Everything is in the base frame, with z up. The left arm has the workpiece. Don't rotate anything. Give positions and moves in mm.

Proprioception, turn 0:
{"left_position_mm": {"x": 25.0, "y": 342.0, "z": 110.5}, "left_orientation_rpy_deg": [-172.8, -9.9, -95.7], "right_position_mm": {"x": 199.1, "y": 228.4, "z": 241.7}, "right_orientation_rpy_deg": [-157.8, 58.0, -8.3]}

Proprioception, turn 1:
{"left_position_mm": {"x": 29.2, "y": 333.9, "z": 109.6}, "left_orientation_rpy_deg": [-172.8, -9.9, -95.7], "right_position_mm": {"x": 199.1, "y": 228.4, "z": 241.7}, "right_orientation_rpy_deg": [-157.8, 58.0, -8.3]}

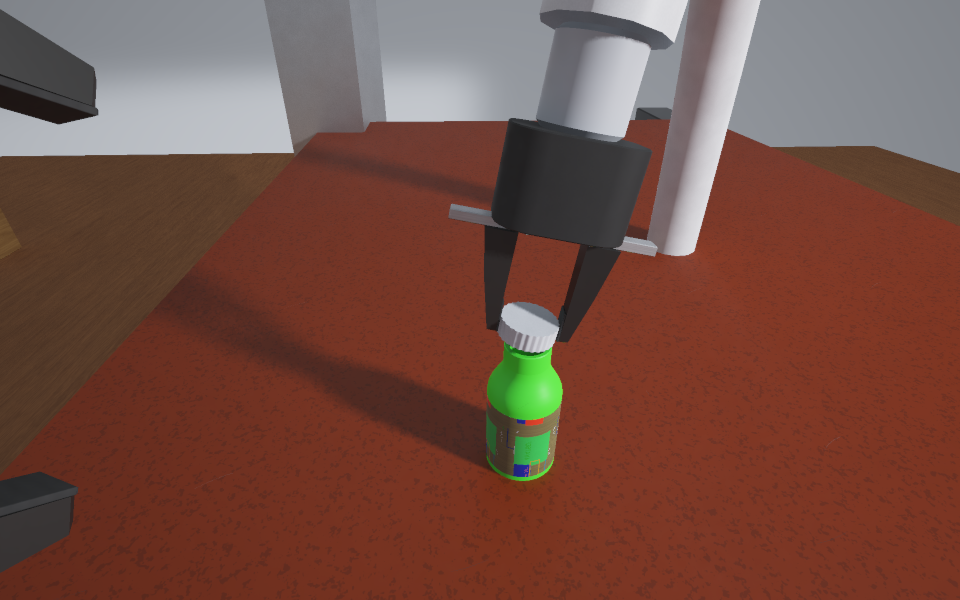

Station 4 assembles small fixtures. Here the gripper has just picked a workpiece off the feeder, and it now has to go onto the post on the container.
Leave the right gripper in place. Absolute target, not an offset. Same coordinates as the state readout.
{"x": 199.1, "y": 228.4, "z": 241.7}

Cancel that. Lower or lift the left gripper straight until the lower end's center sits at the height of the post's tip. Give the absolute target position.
{"x": 29.2, "y": 333.9, "z": 102.0}

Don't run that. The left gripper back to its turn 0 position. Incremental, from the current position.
{"x": -4.2, "y": 8.1, "z": 0.9}
